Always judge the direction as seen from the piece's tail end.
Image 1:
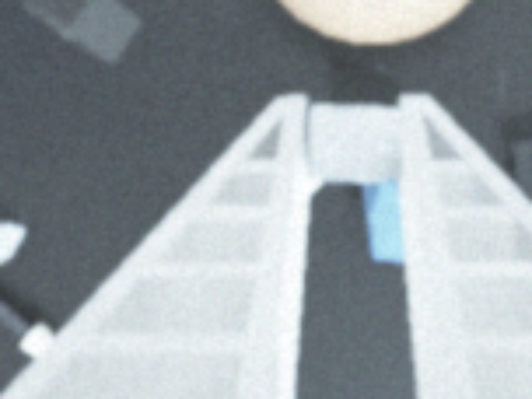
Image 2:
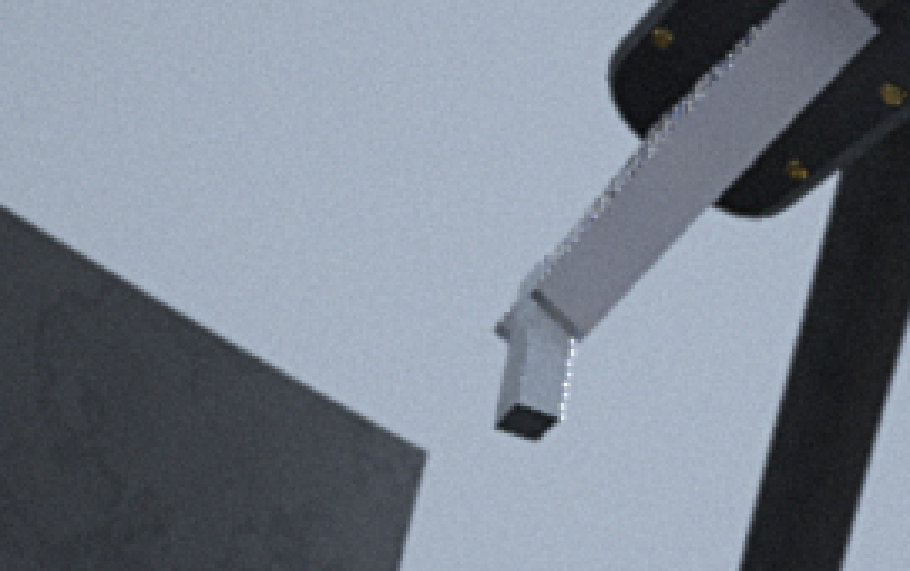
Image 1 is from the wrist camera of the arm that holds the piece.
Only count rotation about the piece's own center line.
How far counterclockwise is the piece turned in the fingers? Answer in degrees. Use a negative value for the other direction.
-2
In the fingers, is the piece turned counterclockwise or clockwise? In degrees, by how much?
2° clockwise
